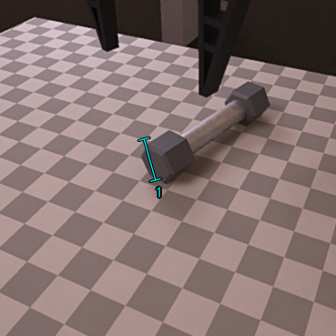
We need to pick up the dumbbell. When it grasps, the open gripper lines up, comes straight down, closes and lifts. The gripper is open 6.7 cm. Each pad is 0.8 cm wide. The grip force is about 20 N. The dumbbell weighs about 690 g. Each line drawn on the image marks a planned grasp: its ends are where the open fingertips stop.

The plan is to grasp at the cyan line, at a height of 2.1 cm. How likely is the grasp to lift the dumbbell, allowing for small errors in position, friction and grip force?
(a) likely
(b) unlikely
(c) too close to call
b
